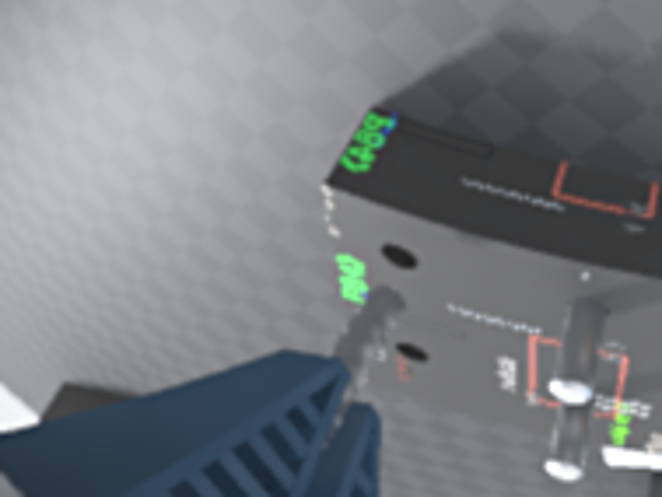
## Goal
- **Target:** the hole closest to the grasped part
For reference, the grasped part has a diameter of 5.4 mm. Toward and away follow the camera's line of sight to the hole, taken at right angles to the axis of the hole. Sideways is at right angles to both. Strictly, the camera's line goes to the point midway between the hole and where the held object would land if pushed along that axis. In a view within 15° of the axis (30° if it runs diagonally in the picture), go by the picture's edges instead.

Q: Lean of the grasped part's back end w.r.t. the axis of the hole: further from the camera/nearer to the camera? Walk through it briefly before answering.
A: Tip at (389, 295)
10 mm back along its center line: (361, 341)
If it were straight, that would be at (366, 348)
The difference has a component of 3.6 px nearer to the camera
At about 3.13 px/mm, that's 3.6 / 3.13 = 1.2 mm
Its back end leans asin(1.2 / 10) = 7° that way, so its tip points further from the camera
Answer: nearer

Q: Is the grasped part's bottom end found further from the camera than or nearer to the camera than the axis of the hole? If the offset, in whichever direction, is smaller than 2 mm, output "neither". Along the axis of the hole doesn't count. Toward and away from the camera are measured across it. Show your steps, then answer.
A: Tip at (389, 295), hole at (399, 257)
Gap along the axis ≈ 7.8 mm
Pushed straight in, it lands at (407, 256)
Its miss has a component of 4.0 px nearer to the camera
Scale that way ≈ 3.5 px/mm
Offset = 4.0 / 3.5 = 1.1 mm
Answer: neither

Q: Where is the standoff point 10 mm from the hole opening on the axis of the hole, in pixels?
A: (376, 306)

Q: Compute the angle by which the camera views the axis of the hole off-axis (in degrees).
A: 56
